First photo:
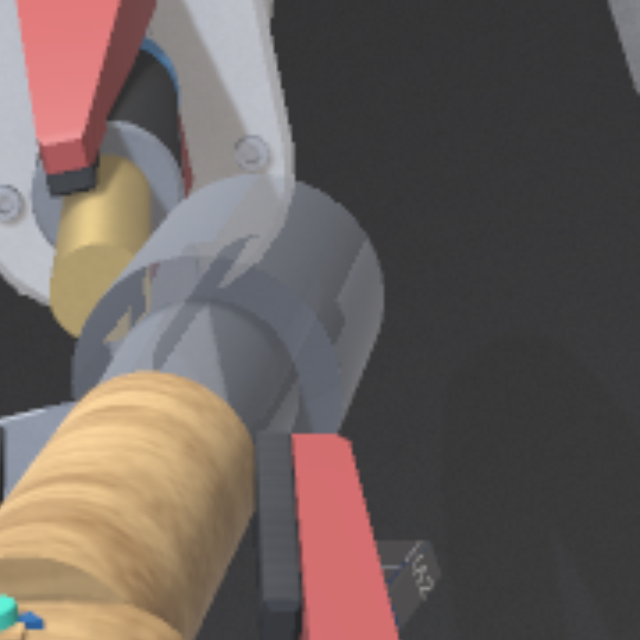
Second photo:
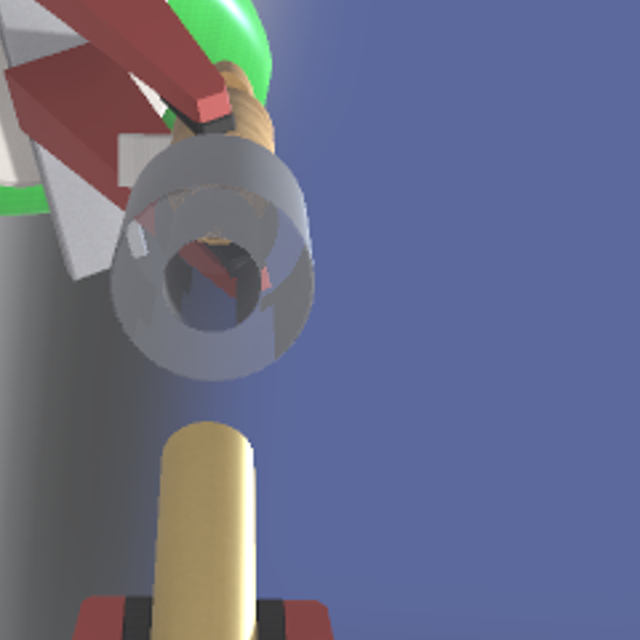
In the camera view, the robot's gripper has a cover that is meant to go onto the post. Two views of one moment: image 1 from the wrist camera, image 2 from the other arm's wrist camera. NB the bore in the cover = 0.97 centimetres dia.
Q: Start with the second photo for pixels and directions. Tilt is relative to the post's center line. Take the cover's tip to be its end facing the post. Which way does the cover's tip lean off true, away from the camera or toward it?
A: Toward

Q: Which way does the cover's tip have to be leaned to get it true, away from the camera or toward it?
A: Away

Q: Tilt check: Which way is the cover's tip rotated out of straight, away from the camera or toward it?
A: The tip is rotated 13° toward the camera.

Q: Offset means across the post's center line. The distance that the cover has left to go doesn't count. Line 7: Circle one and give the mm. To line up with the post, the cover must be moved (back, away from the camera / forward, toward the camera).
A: Back, away from the camera, 14.0 mm

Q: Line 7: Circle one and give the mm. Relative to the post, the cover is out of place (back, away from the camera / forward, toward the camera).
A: Forward, toward the camera, 14.0 mm
